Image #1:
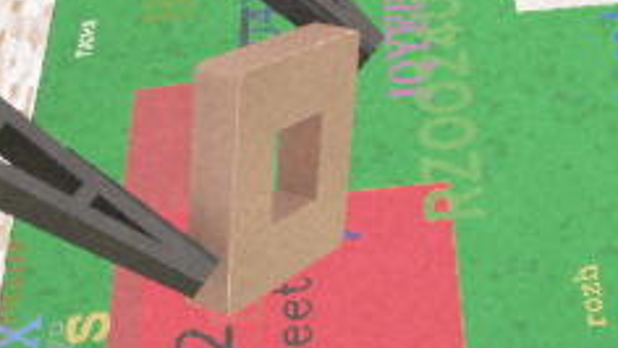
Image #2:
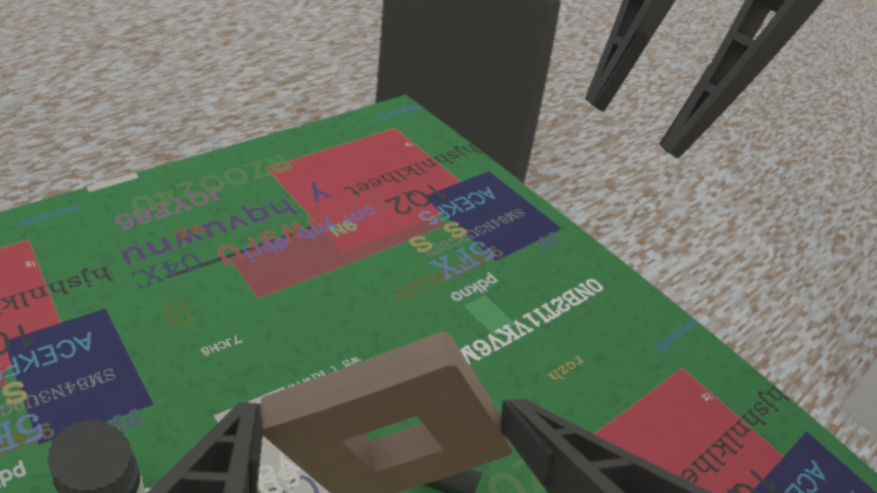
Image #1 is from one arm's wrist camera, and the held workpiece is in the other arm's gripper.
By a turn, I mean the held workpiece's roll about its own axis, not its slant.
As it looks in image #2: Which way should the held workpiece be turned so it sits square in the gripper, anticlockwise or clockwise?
Clockwise
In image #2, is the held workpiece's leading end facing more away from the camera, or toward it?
Away
